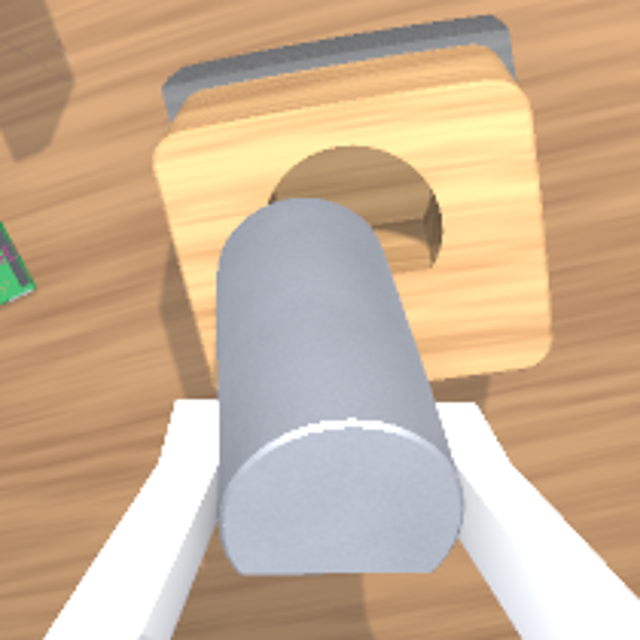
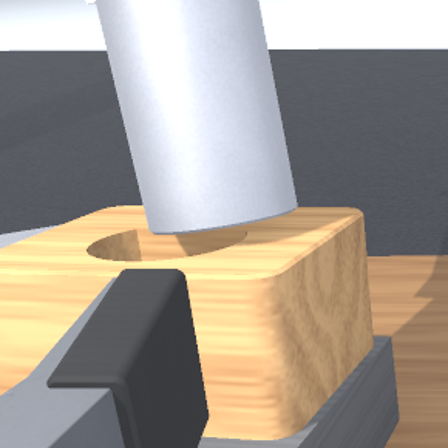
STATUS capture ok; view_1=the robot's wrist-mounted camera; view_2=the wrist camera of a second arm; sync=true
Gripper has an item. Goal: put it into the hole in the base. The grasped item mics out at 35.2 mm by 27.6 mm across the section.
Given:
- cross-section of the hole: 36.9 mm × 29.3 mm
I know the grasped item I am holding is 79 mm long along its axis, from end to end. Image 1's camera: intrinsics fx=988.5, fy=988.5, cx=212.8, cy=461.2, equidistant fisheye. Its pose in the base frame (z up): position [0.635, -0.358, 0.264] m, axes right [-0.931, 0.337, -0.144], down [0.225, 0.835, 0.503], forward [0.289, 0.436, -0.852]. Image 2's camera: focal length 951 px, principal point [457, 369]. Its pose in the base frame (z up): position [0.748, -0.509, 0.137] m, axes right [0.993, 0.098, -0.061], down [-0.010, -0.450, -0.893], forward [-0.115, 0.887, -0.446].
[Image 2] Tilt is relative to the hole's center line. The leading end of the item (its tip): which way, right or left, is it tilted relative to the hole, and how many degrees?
Right, 4.0°
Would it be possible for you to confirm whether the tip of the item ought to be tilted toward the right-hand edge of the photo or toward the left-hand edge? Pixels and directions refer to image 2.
It ought to be tilted toward the left-hand edge.
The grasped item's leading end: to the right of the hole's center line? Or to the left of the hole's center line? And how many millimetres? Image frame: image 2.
Right, 13.6 mm
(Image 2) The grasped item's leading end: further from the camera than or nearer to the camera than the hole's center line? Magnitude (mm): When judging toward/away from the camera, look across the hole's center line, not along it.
0.0 mm
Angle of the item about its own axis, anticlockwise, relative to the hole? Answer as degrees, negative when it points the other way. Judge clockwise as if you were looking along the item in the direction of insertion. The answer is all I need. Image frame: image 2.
-13.6
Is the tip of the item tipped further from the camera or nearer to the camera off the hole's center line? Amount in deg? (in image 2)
Nearer, 6.2°
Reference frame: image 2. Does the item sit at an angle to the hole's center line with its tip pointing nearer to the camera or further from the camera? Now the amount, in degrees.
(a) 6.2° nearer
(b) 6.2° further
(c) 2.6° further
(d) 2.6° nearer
a
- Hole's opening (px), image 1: [353, 230]
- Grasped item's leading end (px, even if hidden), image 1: [302, 275]
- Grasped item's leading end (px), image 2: [225, 220]
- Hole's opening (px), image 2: [168, 240]
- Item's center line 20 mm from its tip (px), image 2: [207, 135]
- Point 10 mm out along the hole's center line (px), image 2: [161, 198]
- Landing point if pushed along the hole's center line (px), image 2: [227, 234]
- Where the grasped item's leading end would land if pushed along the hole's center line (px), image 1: [302, 268]
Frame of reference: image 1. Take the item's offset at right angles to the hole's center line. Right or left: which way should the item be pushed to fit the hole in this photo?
It should be pushed to the right.
